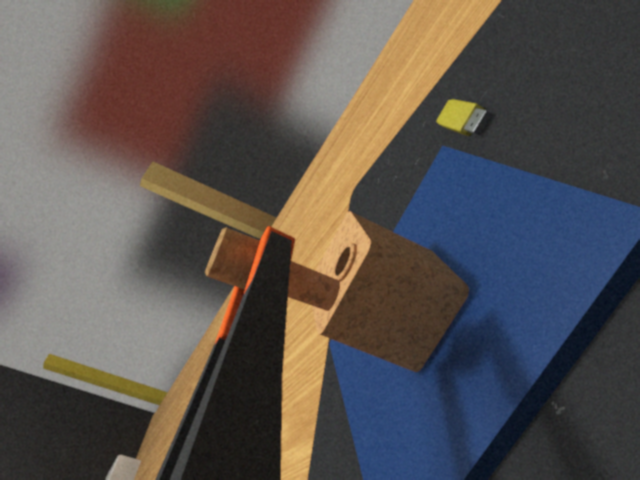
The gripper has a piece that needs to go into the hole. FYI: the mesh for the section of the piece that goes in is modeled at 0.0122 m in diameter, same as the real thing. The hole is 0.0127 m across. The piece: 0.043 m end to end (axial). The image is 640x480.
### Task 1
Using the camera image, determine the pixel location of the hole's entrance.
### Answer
[342, 261]
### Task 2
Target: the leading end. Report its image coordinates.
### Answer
[332, 295]
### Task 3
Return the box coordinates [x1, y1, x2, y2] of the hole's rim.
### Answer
[334, 246, 350, 275]
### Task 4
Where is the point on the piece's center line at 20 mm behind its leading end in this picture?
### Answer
[279, 275]
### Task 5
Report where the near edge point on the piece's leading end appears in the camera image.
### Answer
[337, 298]
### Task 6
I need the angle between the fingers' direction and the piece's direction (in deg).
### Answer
87
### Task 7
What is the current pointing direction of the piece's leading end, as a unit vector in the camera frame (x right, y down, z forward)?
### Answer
[0.90, 0.37, 0.23]
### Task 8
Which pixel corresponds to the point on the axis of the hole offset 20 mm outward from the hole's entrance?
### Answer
[297, 240]
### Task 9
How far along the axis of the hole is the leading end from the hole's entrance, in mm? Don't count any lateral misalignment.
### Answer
4.6 mm
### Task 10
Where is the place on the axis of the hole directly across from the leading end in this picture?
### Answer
[332, 256]
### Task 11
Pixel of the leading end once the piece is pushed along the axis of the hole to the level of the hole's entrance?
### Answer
[344, 300]
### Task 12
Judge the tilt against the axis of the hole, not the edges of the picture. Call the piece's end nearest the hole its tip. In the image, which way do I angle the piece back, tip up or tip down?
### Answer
Tip down
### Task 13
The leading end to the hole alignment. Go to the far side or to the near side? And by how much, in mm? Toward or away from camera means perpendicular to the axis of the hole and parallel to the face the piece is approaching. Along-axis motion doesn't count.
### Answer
19.3 mm to the far side
